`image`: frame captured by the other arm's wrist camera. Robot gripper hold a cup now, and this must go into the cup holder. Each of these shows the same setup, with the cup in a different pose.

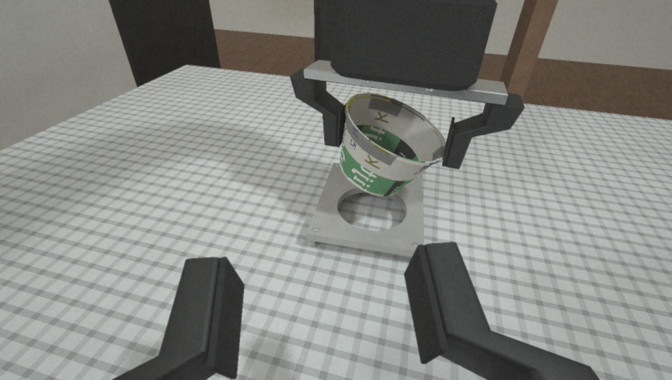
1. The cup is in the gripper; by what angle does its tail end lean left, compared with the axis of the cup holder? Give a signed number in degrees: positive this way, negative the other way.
-20

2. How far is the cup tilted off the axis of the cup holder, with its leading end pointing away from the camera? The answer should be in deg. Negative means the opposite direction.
+4

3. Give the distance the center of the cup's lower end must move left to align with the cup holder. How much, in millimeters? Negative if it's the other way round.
-3.4
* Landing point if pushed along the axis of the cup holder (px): (367, 205)
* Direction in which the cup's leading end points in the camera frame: [-0.35, 0.68, 0.65]

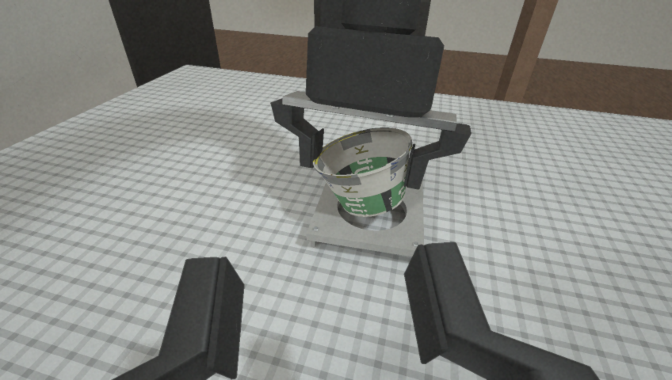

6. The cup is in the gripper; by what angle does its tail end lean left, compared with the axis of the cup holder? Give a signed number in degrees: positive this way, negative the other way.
+17

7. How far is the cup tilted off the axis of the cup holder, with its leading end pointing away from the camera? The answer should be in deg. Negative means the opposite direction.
-3

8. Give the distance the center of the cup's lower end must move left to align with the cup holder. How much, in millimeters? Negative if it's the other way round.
+0.4
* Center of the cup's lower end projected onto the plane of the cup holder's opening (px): (372, 204)
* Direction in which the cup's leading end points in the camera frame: [0.26, 0.83, 0.49]
